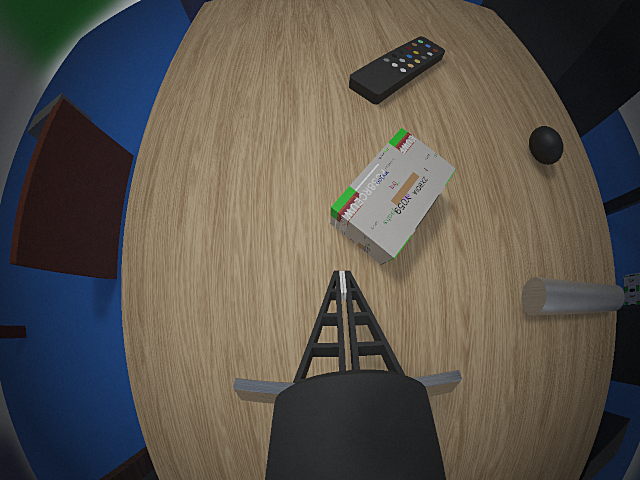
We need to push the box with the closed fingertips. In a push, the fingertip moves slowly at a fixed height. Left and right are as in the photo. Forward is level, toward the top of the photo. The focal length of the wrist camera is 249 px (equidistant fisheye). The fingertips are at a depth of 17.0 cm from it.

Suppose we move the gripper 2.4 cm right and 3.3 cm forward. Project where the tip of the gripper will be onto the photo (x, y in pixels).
(373, 228)

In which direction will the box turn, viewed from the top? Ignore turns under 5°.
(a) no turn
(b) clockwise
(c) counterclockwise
a
